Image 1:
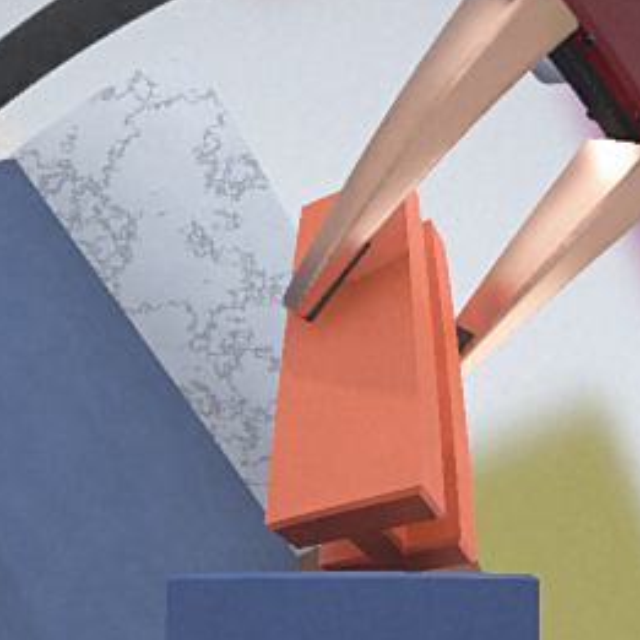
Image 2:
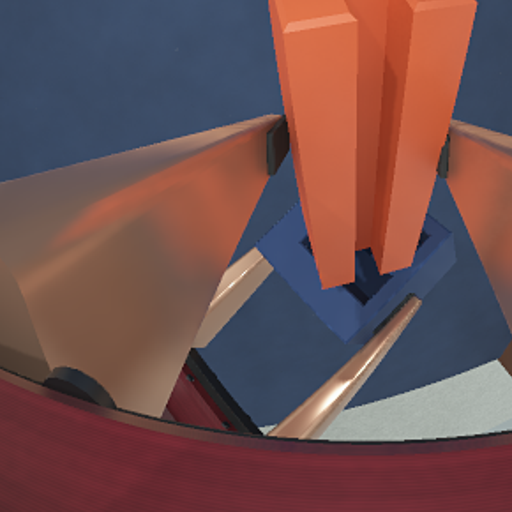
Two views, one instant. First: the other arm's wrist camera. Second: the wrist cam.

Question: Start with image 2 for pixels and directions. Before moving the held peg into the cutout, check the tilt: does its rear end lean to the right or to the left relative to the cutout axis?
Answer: right
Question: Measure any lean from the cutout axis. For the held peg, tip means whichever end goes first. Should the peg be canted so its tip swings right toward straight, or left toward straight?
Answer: Right
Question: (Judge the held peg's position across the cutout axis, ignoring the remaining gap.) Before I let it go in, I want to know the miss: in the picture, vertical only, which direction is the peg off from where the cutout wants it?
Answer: Down
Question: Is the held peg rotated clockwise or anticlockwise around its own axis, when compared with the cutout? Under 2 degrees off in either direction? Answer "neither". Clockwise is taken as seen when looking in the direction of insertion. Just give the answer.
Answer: clockwise
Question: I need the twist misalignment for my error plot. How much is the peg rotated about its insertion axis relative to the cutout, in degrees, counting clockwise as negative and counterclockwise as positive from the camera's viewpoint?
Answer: -27°
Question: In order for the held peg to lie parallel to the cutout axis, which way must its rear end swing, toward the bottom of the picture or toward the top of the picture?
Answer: down
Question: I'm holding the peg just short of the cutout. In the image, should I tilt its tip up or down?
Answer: Up
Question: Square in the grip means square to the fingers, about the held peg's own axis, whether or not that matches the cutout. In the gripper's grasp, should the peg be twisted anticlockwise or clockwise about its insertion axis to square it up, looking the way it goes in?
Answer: Clockwise
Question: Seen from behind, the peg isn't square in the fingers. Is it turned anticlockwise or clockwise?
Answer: anticlockwise
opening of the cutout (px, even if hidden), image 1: (373, 590)
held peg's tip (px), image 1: (377, 546)
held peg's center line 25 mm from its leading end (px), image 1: (377, 459)
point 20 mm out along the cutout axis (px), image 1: (372, 508)
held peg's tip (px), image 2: (354, 240)
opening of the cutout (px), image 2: (362, 239)
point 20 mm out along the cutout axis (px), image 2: (352, 229)
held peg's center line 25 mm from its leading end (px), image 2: (355, 213)
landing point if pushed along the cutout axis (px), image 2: (360, 245)
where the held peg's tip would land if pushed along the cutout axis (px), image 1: (377, 589)
